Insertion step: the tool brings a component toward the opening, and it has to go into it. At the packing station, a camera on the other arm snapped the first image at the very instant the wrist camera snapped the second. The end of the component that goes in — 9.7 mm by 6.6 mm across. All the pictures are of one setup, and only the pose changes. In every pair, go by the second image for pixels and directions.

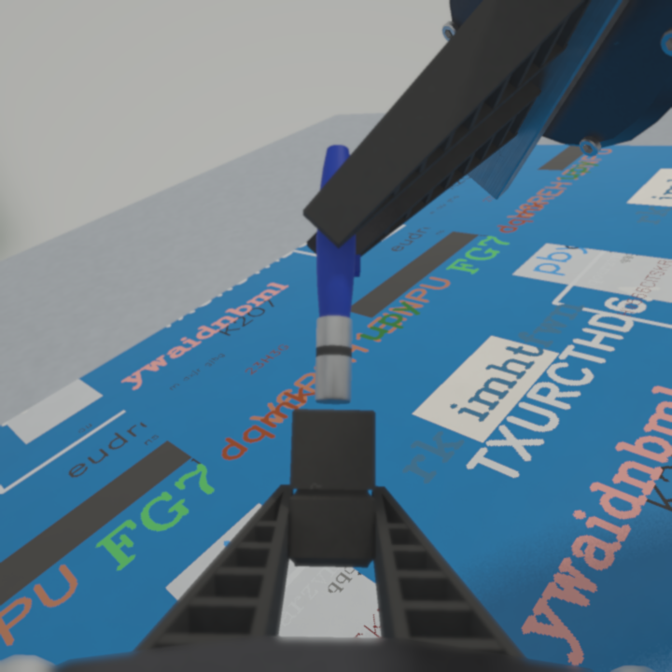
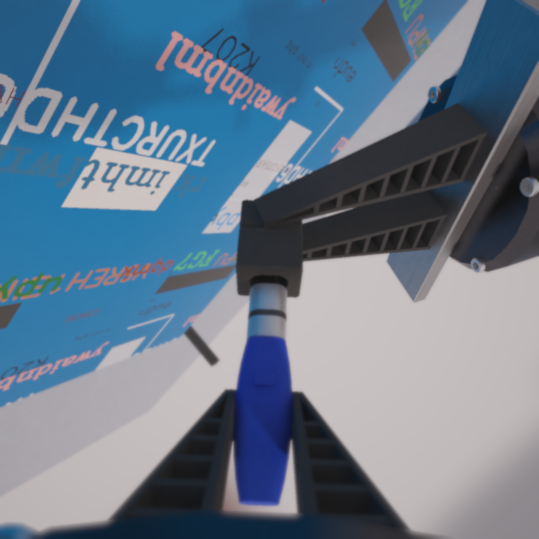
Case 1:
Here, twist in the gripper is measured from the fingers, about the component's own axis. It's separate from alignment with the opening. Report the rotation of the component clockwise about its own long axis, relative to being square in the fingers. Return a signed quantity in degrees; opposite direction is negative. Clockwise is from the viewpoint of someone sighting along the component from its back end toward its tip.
0.0
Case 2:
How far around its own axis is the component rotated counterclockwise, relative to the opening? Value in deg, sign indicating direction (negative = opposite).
0.0
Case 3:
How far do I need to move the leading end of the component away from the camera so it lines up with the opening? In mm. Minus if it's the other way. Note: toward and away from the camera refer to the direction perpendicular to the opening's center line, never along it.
0
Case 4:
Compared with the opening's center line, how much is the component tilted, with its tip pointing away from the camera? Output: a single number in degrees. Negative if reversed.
0.0
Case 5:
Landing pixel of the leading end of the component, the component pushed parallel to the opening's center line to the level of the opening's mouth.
[268, 283]
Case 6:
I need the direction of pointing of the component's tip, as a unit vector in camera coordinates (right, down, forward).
[0.04, -0.80, 0.60]

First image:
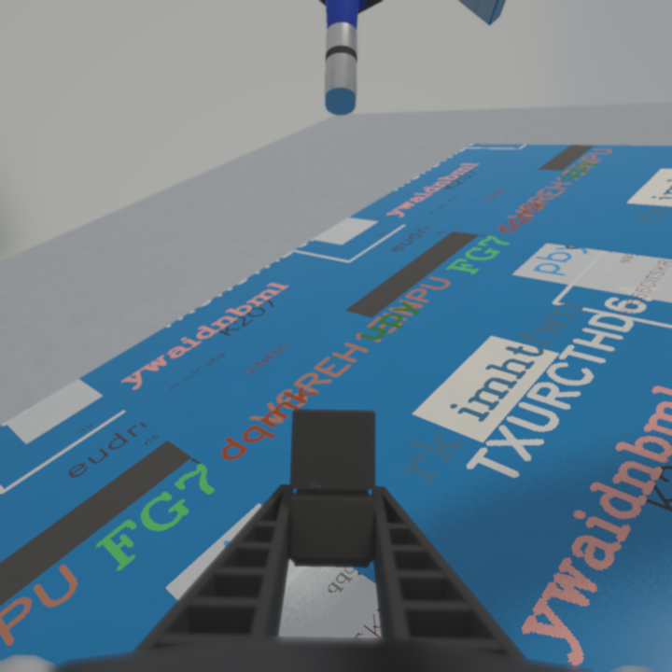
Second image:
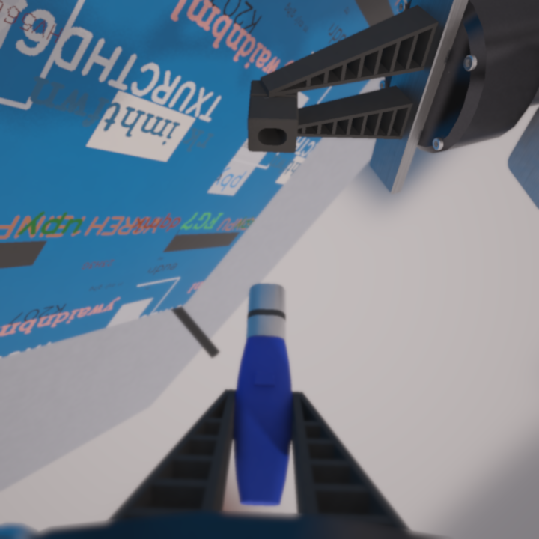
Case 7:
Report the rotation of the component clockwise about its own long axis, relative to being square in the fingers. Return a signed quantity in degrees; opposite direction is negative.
0.0
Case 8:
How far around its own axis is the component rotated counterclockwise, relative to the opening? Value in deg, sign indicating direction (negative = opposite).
0.0
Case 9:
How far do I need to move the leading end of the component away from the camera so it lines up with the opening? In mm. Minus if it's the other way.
0
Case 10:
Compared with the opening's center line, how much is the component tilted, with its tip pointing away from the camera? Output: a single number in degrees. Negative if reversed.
0.0
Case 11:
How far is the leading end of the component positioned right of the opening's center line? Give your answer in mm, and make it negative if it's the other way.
0
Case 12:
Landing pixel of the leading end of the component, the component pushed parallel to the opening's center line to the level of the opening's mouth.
[272, 136]
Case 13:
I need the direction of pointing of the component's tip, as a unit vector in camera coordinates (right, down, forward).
[0.03, -0.80, 0.60]

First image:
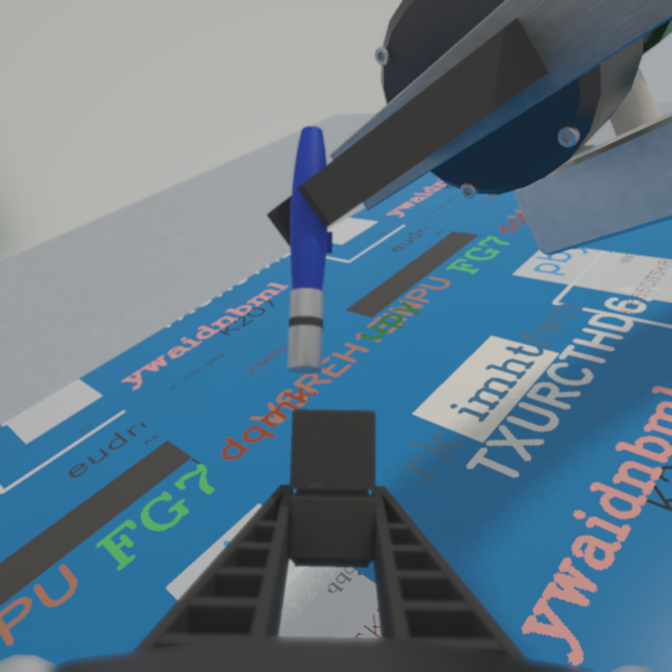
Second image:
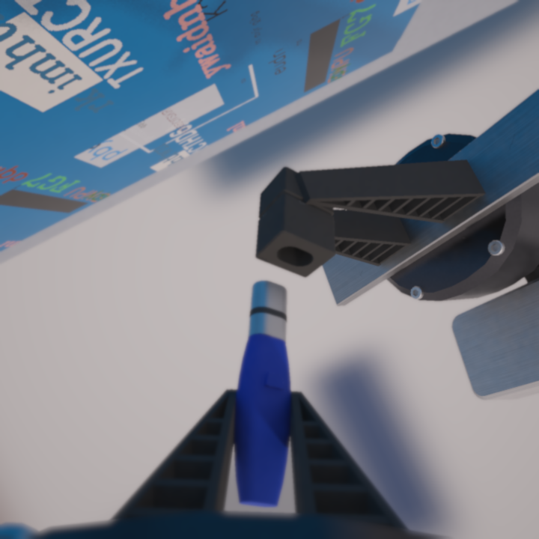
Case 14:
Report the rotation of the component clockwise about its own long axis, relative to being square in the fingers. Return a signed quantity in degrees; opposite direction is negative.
+28.9
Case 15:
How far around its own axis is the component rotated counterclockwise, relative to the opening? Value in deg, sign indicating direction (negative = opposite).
+1.4
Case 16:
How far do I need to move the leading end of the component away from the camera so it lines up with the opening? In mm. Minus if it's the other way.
-3
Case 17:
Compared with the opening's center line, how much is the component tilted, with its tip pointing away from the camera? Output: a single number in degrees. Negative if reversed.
0.0
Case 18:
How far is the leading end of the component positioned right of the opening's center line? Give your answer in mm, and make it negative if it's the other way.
-6
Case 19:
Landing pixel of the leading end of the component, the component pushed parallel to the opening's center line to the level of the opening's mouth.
[271, 262]
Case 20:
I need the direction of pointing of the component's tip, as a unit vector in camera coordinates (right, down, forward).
[0.04, -0.82, 0.57]
